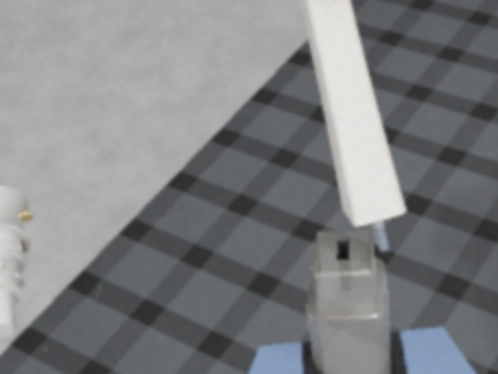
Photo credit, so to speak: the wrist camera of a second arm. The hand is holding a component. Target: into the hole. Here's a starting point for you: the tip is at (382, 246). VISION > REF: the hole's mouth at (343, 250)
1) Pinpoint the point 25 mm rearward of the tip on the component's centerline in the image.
(337, 56)
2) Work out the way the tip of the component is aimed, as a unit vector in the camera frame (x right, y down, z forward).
[0.25, 0.91, 0.33]
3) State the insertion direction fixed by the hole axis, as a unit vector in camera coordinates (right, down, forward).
[0.11, 0.83, 0.55]
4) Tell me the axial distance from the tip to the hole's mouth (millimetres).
2.3 mm
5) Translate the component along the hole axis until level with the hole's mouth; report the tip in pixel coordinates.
(383, 260)
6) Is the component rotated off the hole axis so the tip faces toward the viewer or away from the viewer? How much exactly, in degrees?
Toward, 13°
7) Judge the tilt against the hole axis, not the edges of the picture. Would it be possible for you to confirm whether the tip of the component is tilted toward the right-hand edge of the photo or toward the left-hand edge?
It is tilted toward the right-hand edge.
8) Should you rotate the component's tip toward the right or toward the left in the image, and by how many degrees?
Toward the left, 8°
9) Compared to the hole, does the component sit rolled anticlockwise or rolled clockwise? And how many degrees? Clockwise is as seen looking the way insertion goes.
Unclear from this view: somewhere between 13° clockwise and 17° anticlockwise. I'd look again from closer, or from another side.
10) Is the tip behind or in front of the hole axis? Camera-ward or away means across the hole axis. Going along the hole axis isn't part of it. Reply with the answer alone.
In front
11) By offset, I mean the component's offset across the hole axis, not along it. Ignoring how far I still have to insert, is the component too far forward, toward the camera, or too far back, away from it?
It's too far forward.
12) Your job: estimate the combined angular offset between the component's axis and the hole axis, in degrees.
16°
